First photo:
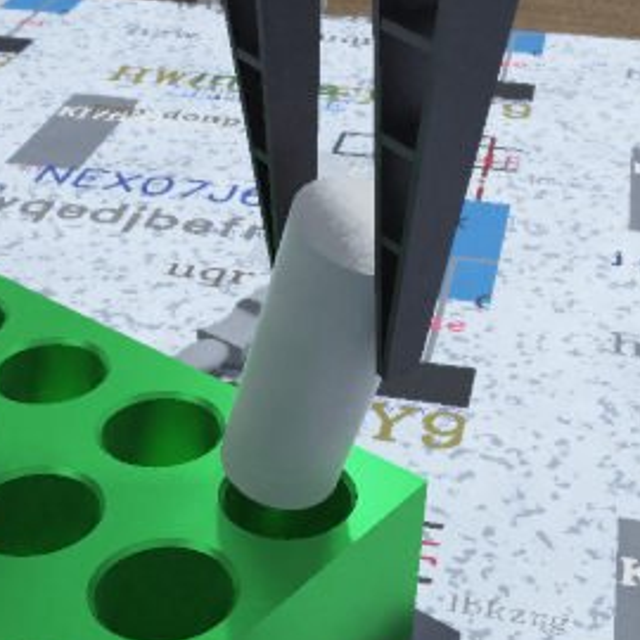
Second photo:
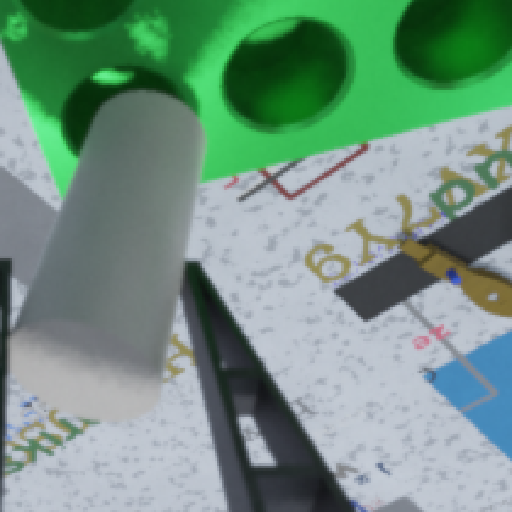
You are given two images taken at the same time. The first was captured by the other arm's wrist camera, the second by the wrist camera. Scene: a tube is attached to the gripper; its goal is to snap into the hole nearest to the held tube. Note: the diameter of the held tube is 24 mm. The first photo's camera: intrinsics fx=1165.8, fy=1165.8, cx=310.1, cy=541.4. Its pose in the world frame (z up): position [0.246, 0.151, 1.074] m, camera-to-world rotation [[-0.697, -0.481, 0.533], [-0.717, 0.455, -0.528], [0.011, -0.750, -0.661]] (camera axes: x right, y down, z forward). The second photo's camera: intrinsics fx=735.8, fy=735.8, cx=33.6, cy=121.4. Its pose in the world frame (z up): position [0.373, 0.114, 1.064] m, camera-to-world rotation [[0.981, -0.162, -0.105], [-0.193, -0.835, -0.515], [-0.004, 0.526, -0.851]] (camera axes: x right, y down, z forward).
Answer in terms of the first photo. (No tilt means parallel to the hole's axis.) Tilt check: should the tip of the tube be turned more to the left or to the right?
right

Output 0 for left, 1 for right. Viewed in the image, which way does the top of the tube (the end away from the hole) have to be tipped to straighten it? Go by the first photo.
0

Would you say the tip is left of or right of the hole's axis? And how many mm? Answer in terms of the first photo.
left, 1.7 mm

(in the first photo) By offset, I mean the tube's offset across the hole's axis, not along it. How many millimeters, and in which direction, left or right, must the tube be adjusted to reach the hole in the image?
1.7 mm, right

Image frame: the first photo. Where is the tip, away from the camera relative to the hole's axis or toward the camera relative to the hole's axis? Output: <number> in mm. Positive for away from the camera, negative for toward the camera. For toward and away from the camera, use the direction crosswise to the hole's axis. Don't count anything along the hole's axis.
4.9

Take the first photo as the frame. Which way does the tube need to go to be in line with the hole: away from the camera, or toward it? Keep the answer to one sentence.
It needs to go toward the camera.

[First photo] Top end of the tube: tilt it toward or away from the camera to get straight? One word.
away

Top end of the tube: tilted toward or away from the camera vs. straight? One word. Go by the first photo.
toward
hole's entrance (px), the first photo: (287, 493)
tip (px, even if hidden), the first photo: (278, 464)
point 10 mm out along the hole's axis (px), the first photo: (287, 452)
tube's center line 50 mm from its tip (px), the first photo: (349, 269)
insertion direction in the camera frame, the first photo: [-0.01, 0.75, 0.66]
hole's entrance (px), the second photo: (123, 122)
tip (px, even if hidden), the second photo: (149, 135)
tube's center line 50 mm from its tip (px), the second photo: (94, 324)
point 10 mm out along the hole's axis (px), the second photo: (128, 148)
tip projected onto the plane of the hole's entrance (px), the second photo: (147, 126)
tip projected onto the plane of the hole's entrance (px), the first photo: (278, 478)

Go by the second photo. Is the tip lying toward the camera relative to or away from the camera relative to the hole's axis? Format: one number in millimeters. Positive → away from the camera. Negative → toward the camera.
2.3

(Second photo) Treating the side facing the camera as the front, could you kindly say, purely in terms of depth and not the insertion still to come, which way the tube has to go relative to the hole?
Toward the front
